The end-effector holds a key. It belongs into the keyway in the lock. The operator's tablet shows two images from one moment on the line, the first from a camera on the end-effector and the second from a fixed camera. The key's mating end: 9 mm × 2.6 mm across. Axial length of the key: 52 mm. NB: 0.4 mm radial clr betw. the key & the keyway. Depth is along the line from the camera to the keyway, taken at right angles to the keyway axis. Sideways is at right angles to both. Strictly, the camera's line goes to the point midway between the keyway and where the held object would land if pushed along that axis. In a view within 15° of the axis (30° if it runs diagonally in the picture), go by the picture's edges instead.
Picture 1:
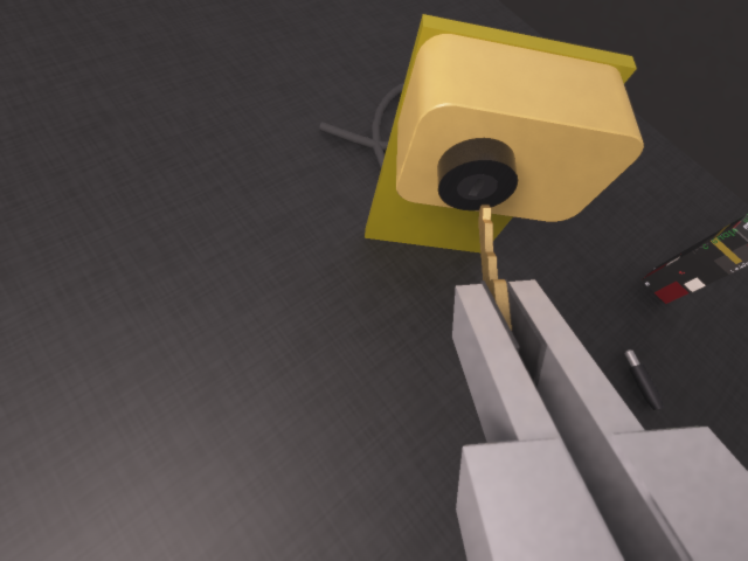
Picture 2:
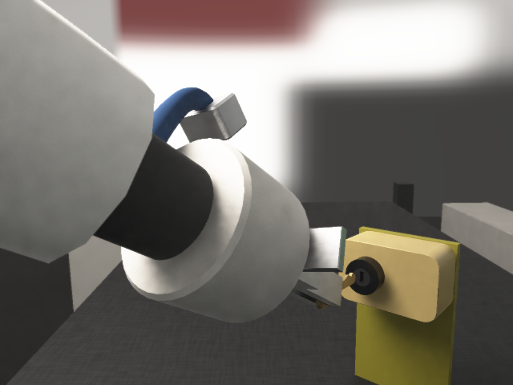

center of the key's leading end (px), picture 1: (484, 207)
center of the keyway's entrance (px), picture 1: (477, 187)
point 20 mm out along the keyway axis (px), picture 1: (480, 231)
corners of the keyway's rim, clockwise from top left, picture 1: (477, 178), (486, 179), (476, 196), (468, 194)
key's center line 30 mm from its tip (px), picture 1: (490, 282)
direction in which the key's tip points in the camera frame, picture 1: [0.05, -0.90, 0.44]
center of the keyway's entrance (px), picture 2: (361, 277)
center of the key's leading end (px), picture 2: (353, 276)
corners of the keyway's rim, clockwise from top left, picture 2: (359, 271), (363, 272), (363, 283), (359, 282)
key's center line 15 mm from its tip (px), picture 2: (344, 281)
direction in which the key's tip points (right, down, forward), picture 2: [0.66, -0.13, 0.74]
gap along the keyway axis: 13 mm
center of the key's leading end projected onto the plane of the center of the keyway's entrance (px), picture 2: (361, 271)
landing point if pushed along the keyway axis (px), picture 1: (481, 179)

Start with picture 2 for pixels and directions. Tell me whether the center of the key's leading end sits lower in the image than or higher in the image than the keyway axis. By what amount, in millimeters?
higher, 4 mm

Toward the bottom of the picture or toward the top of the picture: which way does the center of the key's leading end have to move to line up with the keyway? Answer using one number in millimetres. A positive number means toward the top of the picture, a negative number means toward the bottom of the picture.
-4

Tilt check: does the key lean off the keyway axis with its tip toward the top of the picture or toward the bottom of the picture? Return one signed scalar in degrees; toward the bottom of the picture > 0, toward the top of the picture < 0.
0

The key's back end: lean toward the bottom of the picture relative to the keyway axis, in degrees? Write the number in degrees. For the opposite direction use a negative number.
0

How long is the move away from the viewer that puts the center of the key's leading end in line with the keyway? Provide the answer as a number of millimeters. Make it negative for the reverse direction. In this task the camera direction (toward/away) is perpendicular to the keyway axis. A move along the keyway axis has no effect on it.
3

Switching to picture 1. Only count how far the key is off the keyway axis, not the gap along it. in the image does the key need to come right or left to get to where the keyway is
left

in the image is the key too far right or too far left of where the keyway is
too far right
